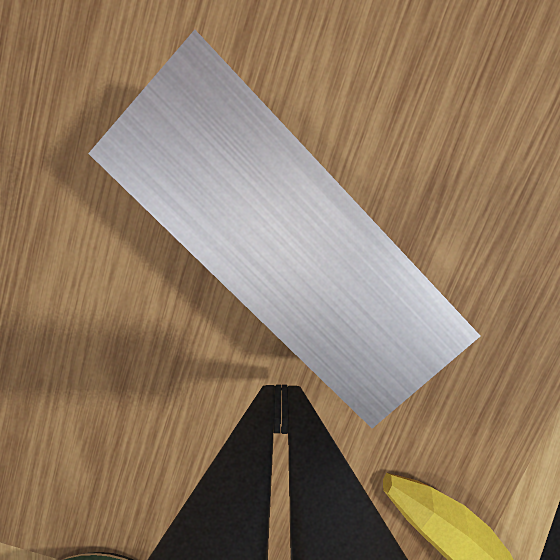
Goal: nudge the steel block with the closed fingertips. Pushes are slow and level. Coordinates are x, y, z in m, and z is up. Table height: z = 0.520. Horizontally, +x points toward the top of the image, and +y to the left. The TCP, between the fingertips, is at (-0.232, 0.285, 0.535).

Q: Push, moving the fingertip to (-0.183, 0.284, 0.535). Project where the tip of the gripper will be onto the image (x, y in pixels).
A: (285, 280)

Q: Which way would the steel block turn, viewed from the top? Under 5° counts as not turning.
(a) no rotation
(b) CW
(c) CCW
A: c
